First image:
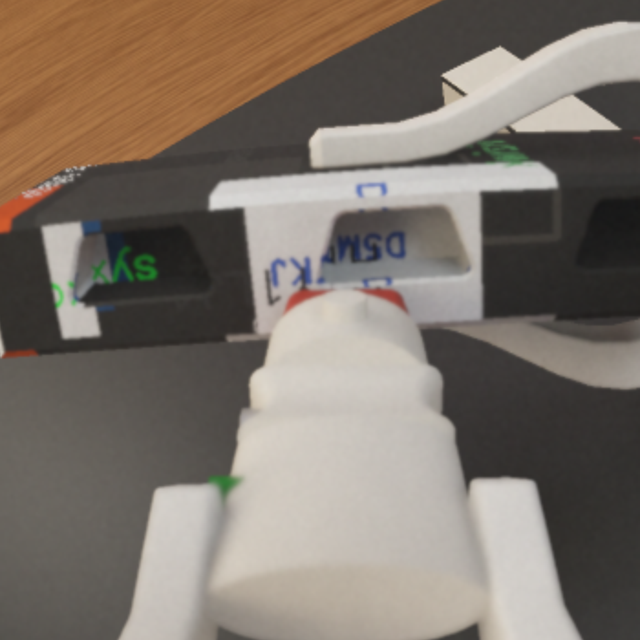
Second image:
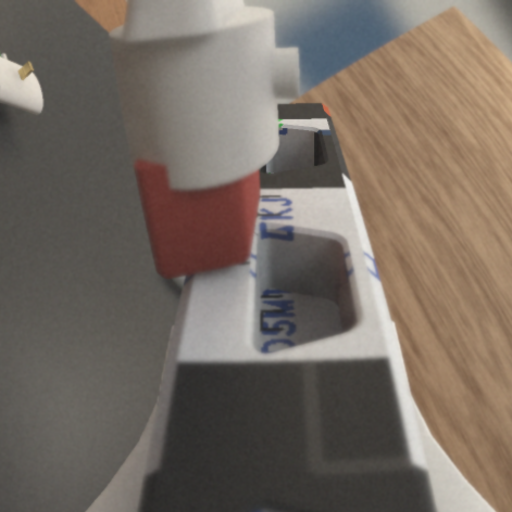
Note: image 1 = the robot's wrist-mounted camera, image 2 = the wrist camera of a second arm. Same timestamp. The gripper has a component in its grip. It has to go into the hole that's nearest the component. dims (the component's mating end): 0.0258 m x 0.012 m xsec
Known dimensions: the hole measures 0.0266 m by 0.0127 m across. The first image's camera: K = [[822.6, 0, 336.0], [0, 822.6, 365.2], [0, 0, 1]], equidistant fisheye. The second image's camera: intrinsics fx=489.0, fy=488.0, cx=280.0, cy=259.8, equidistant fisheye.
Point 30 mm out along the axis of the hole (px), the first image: [407, 303]
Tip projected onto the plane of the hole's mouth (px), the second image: [217, 239]
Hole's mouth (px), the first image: [395, 246]
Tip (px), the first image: [345, 320]
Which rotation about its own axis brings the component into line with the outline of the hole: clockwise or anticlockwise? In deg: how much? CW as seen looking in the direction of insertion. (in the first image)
3 degrees anticlockwise
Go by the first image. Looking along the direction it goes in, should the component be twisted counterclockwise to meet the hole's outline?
Yes.
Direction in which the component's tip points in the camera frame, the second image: [0.04, 0.81, 0.58]
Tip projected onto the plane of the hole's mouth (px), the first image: [345, 315]
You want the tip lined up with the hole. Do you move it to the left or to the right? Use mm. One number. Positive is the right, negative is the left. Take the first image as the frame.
9.7
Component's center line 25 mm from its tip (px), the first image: [346, 383]
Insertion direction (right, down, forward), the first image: [0.01, -0.40, 0.92]
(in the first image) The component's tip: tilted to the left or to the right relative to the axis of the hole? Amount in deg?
0 degrees
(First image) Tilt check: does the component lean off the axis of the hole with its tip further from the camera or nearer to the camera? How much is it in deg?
1 degree nearer
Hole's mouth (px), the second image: [302, 276]
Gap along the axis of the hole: 2.2 mm
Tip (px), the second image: [216, 227]
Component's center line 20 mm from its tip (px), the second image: [200, 95]
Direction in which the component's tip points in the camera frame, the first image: [0.01, -0.42, 0.91]
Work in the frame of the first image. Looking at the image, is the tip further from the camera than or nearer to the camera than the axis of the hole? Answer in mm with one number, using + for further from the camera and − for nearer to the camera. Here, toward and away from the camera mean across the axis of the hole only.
11.9
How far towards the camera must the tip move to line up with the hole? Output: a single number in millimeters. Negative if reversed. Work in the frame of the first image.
11.9
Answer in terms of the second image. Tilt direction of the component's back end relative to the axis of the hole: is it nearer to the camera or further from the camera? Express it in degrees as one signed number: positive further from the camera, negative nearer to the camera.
0
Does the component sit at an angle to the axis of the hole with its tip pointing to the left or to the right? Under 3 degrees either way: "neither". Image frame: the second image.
neither
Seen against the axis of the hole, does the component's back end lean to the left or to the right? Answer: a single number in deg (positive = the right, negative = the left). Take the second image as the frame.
-1
